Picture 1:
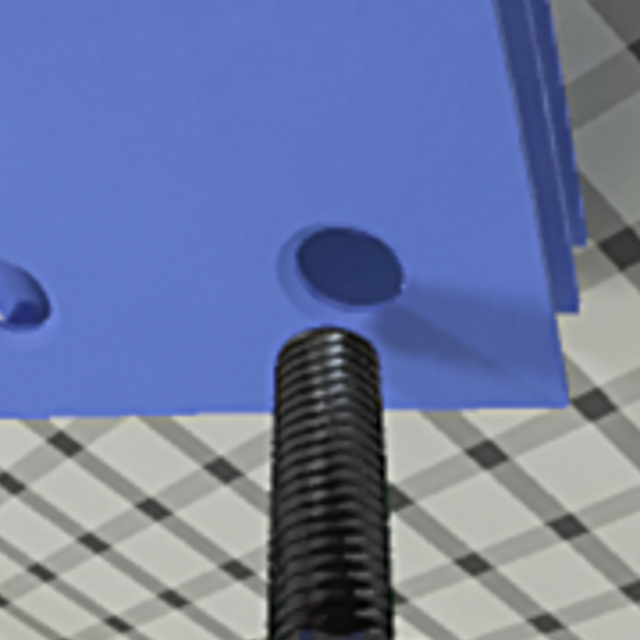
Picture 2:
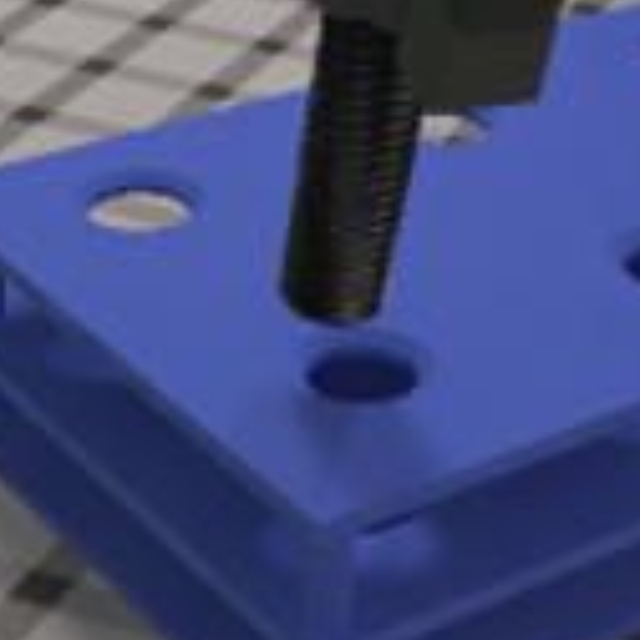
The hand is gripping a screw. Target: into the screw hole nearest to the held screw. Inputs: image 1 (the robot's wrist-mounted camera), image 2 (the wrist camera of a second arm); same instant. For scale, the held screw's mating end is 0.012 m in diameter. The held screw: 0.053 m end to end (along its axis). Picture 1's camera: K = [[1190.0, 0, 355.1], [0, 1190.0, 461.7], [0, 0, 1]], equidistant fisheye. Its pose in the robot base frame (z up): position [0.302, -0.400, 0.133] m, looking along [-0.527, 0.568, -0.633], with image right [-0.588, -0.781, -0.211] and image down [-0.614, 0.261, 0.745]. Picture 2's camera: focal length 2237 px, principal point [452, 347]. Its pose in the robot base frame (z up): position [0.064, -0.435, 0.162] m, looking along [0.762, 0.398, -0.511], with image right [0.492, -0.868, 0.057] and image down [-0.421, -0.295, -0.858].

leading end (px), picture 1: [327, 363]
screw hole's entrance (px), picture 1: [346, 279]
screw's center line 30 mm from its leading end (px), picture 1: [330, 586]
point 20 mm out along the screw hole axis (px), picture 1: [303, 405]
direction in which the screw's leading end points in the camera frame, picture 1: [-0.02, -0.74, 0.67]
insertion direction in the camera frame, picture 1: [0.21, -0.75, 0.63]
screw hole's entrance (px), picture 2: [361, 364]
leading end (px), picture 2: [331, 293]
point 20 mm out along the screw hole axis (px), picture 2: [368, 203]
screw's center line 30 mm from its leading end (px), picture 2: [373, 68]
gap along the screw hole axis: 10 mm
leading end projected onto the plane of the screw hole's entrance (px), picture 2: [328, 370]
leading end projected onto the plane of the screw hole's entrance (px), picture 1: [346, 305]

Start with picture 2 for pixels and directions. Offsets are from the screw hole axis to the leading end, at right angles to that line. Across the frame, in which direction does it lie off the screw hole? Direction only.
left

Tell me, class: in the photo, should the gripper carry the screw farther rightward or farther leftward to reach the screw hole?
It should carry it farther rightward.

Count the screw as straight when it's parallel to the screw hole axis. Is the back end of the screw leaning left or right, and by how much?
Right, 7°

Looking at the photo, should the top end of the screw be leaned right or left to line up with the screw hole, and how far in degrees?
Left, 7°

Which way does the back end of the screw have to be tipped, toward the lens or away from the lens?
Away from the lens

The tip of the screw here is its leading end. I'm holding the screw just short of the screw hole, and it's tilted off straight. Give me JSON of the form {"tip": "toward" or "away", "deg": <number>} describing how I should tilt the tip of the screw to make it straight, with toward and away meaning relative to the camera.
{"tip": "toward", "deg": 12}

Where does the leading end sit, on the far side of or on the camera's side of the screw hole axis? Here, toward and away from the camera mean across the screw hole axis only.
camera's side

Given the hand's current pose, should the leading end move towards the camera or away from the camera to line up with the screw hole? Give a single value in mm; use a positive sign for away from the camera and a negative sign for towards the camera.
2
